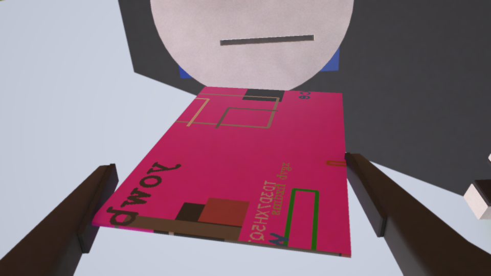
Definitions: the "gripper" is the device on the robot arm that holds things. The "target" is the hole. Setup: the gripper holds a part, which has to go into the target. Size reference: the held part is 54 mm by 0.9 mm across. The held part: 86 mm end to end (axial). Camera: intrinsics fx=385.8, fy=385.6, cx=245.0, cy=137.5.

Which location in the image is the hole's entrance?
(266, 40)

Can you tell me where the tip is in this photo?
(271, 90)

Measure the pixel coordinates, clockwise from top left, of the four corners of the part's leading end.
(208, 86), (338, 92), (338, 95), (208, 88)

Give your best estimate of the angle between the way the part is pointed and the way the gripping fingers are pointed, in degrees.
15°

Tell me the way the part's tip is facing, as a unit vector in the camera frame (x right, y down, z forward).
[0.20, -0.45, 0.87]

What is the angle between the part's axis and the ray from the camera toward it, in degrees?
22°

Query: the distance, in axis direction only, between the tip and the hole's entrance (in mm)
89.8 mm

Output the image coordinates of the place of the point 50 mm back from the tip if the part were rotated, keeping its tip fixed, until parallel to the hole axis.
(272, 160)

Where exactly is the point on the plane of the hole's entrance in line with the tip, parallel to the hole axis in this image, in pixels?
(270, 31)

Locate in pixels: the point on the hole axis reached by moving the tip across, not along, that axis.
(265, 102)

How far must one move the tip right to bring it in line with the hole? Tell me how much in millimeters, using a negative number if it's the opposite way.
-2.3

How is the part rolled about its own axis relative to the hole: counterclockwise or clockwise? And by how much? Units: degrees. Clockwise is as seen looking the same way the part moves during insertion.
clockwise, 3°

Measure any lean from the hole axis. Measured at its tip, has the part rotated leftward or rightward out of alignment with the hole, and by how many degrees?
Rightward, 8°

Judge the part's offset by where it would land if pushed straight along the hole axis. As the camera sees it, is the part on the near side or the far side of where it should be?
the near side

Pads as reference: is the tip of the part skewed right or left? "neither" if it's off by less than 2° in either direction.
right

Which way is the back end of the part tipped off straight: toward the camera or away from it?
The back end is tipped toward the camera.

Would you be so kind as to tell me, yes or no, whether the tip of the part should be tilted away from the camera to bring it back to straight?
No
